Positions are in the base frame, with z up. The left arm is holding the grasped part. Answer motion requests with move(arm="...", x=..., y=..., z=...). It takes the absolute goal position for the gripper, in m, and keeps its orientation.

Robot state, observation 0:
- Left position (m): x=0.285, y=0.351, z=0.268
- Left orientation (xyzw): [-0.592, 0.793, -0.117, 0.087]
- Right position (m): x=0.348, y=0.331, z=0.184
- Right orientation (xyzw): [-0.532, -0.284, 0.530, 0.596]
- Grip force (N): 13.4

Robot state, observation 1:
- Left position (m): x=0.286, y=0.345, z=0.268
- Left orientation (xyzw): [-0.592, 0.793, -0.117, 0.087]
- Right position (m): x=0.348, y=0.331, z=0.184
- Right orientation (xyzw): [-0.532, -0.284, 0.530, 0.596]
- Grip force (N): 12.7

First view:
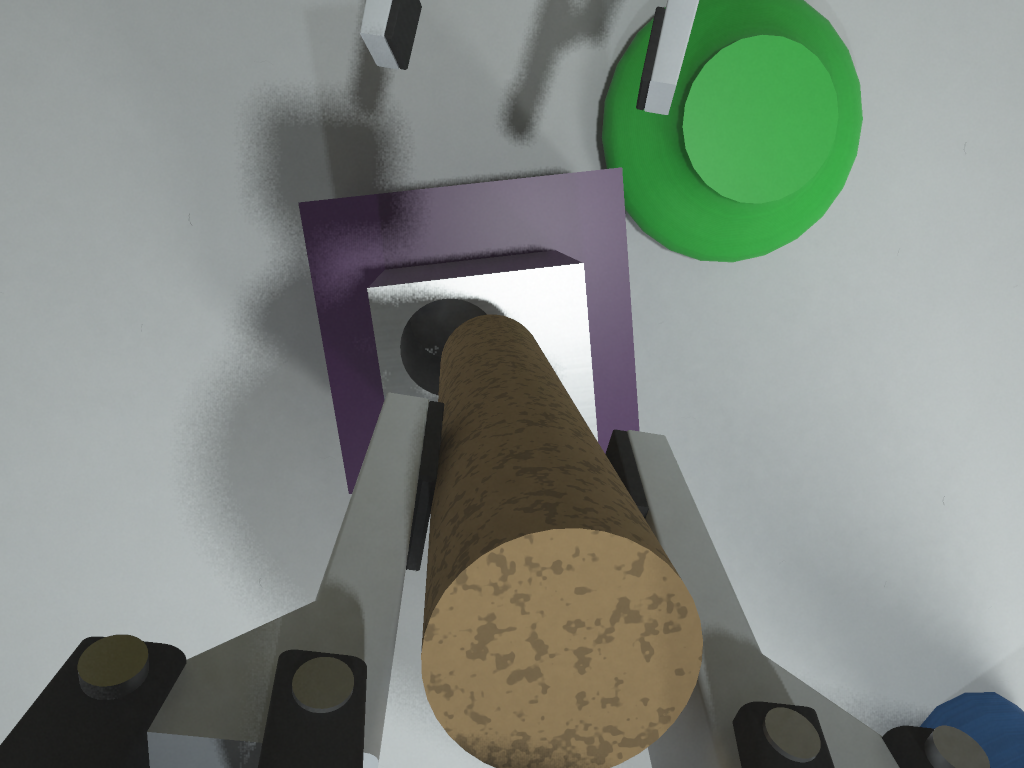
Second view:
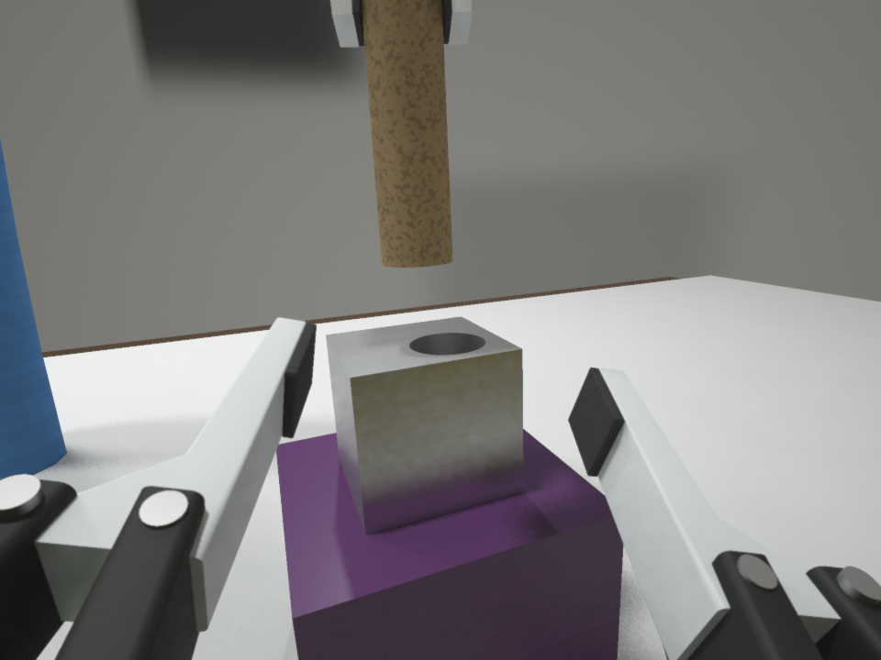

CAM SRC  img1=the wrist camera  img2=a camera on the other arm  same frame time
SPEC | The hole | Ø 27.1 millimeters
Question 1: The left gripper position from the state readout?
x=0.286, y=0.345, z=0.268
